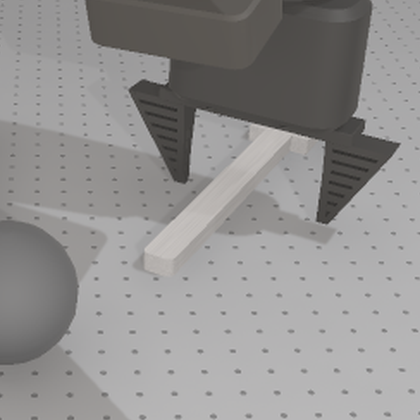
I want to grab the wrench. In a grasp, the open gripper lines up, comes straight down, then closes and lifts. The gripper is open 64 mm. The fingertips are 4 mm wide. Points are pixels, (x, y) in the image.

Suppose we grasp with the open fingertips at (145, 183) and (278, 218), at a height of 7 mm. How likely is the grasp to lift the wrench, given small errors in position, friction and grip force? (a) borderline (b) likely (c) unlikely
a
